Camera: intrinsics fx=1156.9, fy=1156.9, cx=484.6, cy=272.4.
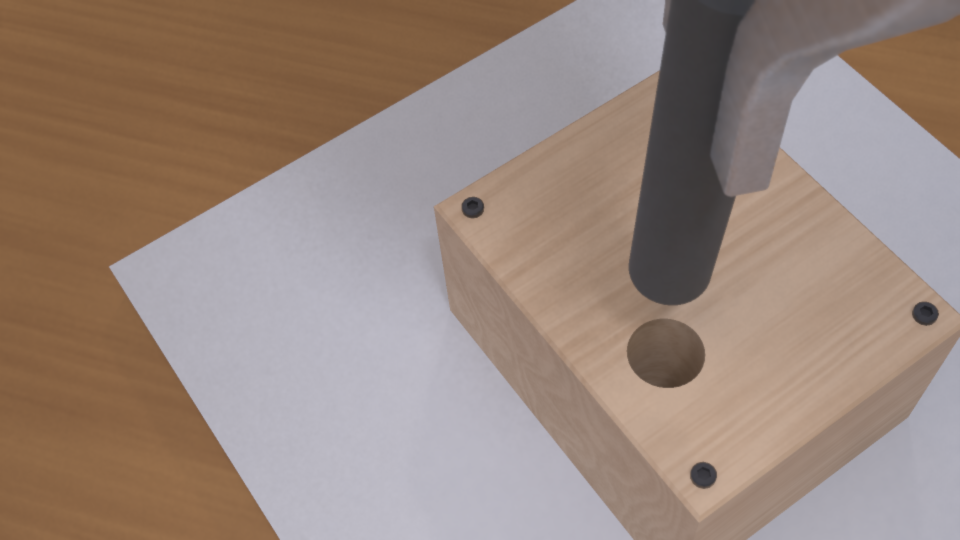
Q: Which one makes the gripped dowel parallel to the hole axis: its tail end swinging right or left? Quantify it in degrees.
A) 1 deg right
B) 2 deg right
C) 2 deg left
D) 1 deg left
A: C
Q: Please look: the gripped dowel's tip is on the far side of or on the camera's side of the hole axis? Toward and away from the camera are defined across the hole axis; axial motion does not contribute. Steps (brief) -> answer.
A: Lower end at [669, 272], hole at [665, 352]
Gap along the axis ≈ 19.7 mm
Pushed straight in, it lands at [659, 329]
Its miss has a component of 22.0 px away from the camera
Scale that way ≈ 5.0 px/mm
Offset = 22.0 / 5.0 = 4.4 mm
Answer: Far side
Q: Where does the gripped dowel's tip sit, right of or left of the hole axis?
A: Left
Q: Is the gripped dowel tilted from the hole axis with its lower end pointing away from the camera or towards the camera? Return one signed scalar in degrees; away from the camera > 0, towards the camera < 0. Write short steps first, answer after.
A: Lower end at [669, 272]
50 mm back along its center line: [711, 90]
If it were straight, that would be at [702, 68]
The difference has a component of 19.6 px towards the camera
At about 6.14 px/mm, that's 19.6 / 6.14 = 3.2 mm
Its tail end leans asin(3.2 / 50) = 4° that way, so its lower end points away from the camera
Answer: 4
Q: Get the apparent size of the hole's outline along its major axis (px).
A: 79 px
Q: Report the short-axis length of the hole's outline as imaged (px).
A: 69 px
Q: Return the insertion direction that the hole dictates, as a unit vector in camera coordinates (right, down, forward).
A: [0.05, 0.51, 0.86]
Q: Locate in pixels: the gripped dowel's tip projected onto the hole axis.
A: [675, 297]
